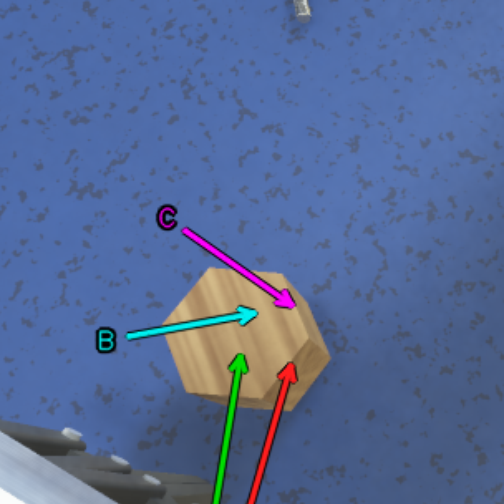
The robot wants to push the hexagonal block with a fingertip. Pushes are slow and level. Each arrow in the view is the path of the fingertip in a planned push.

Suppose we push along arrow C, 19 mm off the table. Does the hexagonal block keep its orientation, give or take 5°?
No.
